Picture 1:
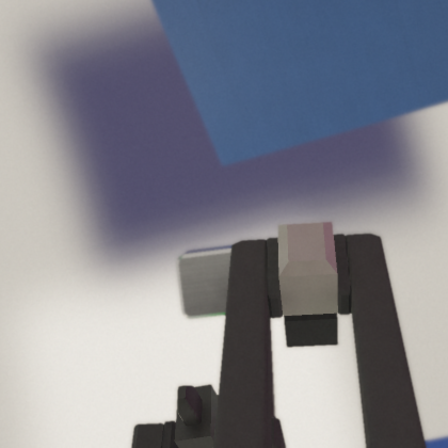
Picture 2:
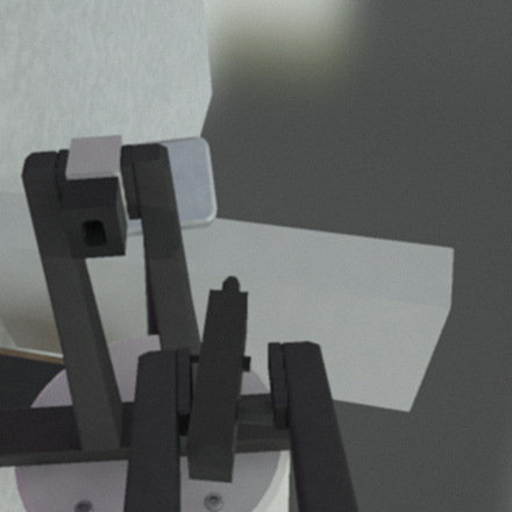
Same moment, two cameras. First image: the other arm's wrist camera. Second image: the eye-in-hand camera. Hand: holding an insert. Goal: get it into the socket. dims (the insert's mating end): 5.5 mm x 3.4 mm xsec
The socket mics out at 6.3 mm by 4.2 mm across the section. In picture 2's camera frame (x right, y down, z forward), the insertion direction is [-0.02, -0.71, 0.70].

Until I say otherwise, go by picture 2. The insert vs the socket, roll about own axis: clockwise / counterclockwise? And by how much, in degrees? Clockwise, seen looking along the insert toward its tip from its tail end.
clockwise, 2 degrees

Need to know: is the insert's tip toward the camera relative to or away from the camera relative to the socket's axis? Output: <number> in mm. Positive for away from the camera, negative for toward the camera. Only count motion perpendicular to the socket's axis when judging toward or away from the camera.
+11.5

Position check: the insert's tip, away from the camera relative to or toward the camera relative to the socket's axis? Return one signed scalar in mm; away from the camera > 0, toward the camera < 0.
+11.5

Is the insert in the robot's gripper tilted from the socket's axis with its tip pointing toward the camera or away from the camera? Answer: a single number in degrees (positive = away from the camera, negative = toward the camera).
-1

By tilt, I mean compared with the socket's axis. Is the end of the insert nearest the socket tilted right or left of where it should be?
right

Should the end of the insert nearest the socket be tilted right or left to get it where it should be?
left
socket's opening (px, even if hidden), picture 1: [310, 320]
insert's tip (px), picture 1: [181, 391]
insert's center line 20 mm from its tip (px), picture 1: [210, 439]
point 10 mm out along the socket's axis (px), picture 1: [312, 347]
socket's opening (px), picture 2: [93, 233]
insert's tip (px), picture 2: [232, 280]
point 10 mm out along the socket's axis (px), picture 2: [89, 272]
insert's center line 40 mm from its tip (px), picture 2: [210, 458]
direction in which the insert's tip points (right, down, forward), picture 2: [0.12, -0.72, 0.69]
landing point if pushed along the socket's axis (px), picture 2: [232, 279]
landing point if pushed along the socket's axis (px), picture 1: [181, 390]
